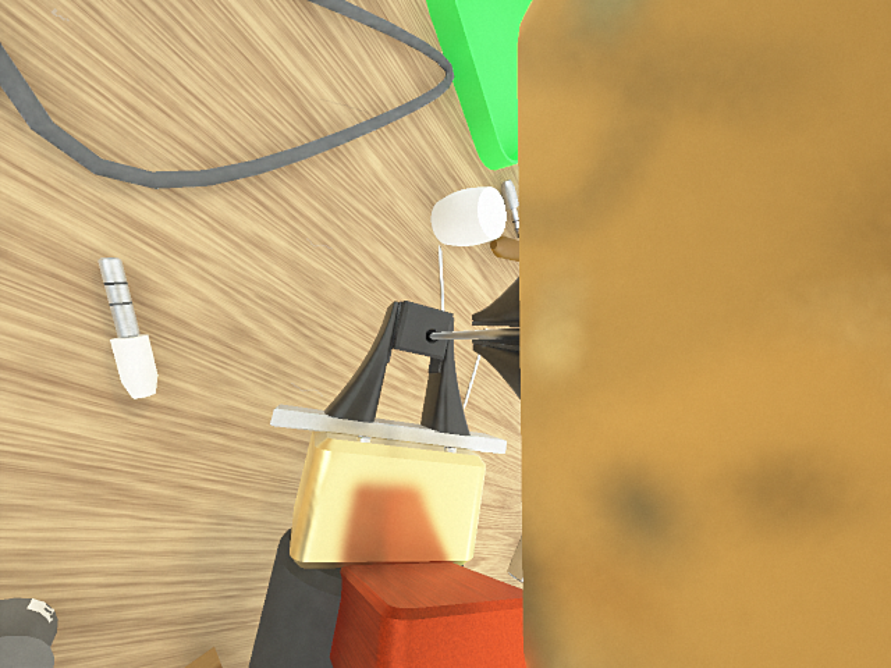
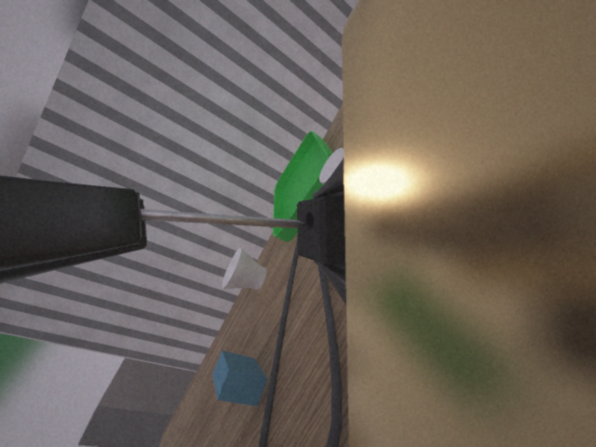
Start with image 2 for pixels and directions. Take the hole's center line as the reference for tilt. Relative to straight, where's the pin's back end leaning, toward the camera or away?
It's leaning away from the camera.
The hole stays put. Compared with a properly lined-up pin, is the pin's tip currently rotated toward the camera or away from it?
The tip is rotated 3° toward the camera.
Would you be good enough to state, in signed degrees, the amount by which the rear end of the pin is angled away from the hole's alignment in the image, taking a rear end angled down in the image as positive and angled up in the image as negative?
-5°
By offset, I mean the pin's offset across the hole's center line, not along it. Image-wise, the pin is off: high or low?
Low
